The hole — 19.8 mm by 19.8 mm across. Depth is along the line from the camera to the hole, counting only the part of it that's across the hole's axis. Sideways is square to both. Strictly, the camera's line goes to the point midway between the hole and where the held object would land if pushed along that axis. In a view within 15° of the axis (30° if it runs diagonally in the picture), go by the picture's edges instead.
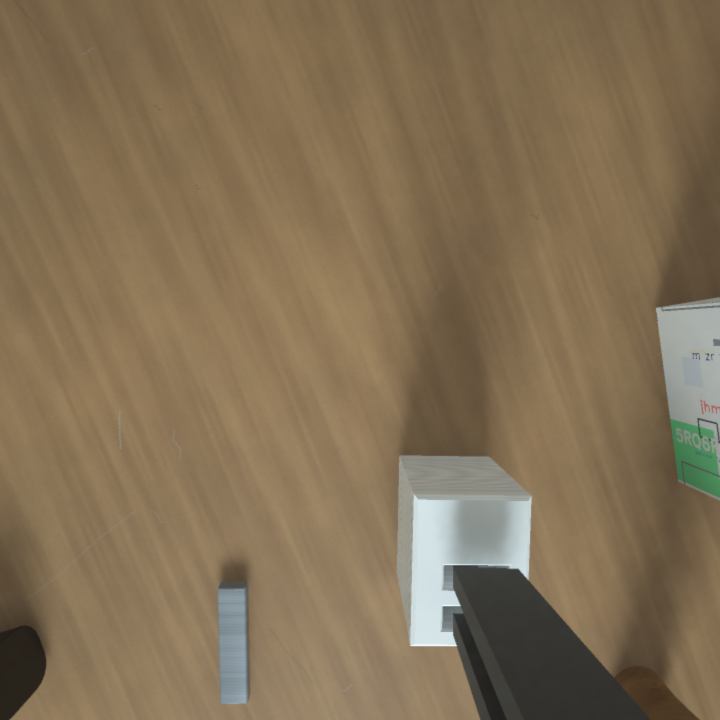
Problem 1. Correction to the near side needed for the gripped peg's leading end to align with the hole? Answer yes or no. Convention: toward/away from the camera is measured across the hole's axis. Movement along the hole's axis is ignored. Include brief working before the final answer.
Tip at (484, 600), hole at (476, 598)
Gap along the axis ≈ 7.1 mm
Pushed straight in, it lands at (478, 586)
Its miss has a component of 9.3 px to the near side
Scale that way ≈ 3.23 px/mm
Offset = 9.3 / 3.23 = 2.9 mm
Answer: No

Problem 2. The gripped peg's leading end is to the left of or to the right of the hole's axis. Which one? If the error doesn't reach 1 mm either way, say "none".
Right

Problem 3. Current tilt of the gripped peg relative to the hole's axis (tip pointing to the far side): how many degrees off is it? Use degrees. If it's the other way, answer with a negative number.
10

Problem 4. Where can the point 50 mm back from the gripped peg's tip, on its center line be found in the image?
(543, 705)

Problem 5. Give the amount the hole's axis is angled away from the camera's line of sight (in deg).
32 degrees

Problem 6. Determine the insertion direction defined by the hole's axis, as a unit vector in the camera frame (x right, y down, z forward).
[-0.01, -0.06, 1.00]

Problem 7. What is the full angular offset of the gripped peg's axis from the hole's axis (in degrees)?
10 degrees
